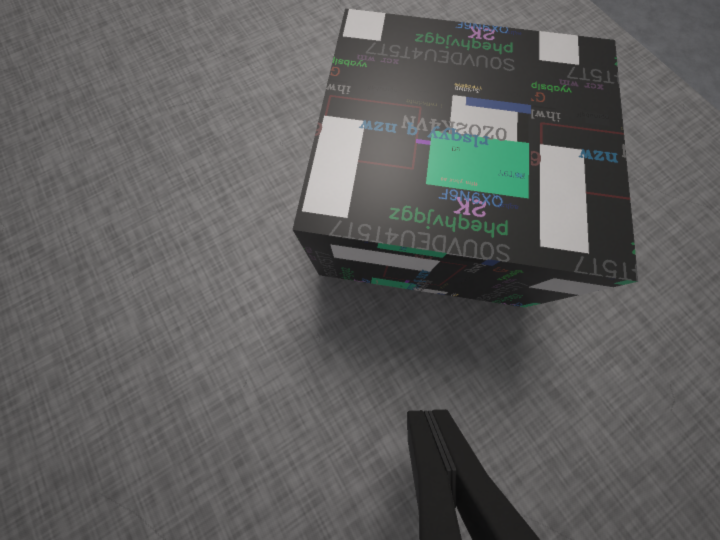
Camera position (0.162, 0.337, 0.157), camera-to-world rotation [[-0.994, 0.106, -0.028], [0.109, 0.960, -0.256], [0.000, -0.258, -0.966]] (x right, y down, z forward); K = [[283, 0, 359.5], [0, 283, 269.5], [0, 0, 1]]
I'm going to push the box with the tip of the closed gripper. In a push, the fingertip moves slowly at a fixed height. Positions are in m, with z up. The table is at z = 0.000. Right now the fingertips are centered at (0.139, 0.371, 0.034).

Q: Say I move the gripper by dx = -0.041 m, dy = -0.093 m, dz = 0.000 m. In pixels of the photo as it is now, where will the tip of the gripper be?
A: (478, 202)

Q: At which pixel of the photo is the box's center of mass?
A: (445, 174)

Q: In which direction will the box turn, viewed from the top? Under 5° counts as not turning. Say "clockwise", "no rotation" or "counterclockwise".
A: counterclockwise

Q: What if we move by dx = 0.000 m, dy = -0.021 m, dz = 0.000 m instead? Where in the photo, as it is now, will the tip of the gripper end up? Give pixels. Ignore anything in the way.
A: (419, 370)

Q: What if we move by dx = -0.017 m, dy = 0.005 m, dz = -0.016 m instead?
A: (459, 423)

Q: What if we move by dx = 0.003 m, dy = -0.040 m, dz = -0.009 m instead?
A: (402, 324)

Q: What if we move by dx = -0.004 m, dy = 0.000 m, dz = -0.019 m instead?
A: (427, 413)
